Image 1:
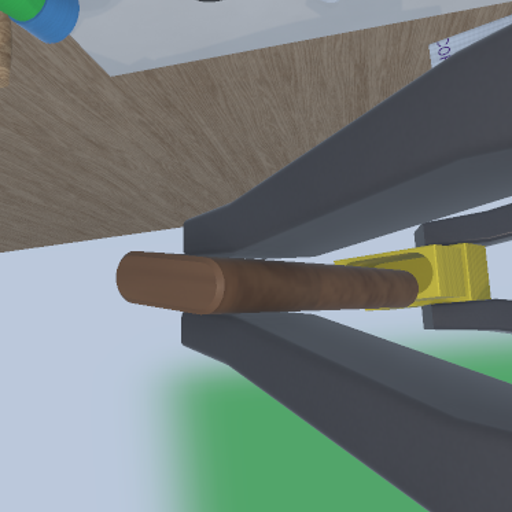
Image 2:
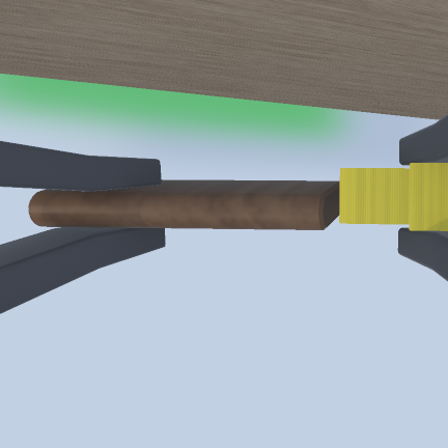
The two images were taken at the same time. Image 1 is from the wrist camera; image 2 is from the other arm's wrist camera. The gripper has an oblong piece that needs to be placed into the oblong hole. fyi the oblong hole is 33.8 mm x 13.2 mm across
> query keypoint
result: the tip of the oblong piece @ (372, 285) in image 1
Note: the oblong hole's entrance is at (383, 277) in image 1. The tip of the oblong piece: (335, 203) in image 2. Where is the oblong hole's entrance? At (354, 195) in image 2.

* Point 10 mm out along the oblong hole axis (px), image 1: (367, 276)
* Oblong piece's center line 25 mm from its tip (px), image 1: (330, 284)
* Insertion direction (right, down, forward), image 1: [0.65, 0.02, 0.76]
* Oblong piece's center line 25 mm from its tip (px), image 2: (260, 203)
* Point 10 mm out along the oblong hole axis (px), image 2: (324, 195)
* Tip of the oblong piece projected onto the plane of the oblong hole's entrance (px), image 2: (355, 204)
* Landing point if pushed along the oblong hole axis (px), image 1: (381, 286)
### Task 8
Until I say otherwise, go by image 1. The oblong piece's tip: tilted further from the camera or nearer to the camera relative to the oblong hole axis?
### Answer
Further
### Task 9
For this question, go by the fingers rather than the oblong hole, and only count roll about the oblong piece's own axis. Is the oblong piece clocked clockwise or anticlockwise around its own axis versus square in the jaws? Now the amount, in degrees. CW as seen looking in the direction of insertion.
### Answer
4° clockwise
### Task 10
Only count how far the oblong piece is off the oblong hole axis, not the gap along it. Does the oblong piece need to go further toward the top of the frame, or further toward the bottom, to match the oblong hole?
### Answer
Further toward the top
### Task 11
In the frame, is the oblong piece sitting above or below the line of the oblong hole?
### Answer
Below
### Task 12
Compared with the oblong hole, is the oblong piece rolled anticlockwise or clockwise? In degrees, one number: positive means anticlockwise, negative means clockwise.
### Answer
-12
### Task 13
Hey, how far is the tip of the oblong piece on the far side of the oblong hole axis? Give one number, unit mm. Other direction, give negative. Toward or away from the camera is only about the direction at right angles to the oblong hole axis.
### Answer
0.4
